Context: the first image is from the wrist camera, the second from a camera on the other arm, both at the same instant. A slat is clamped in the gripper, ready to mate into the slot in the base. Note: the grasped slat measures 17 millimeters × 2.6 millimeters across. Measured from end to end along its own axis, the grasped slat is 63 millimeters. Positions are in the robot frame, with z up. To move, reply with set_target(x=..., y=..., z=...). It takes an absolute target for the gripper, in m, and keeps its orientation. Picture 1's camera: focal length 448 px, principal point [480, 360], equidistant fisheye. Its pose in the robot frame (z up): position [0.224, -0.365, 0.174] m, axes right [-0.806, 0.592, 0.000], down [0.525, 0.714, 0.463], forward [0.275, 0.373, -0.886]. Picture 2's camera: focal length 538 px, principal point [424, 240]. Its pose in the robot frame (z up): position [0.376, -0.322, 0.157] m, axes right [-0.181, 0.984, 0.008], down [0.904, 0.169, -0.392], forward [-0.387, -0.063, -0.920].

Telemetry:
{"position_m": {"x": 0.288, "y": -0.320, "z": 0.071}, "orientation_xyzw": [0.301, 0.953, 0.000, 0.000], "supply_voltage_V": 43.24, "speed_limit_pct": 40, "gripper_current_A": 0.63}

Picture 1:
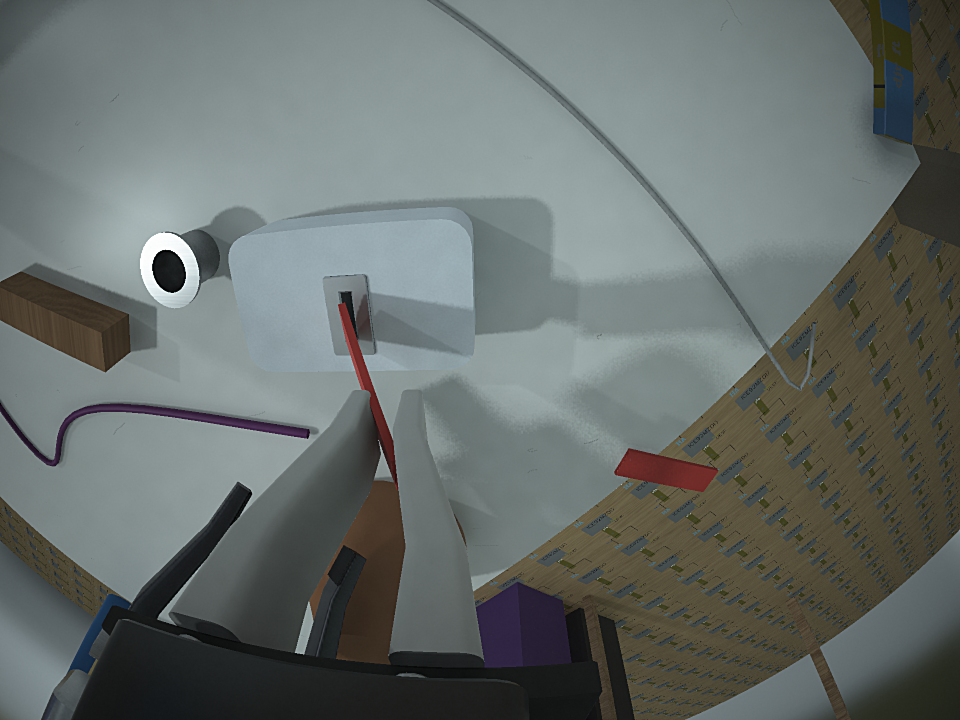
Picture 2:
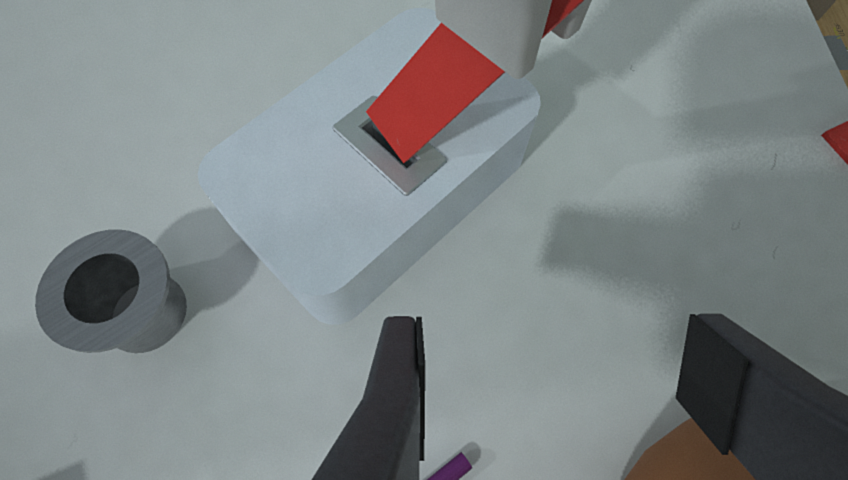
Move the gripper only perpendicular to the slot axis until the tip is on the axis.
set_target(x=0.288, y=-0.320, z=0.071)
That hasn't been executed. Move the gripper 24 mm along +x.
set_target(x=0.312, y=-0.320, z=0.071)
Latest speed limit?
40%
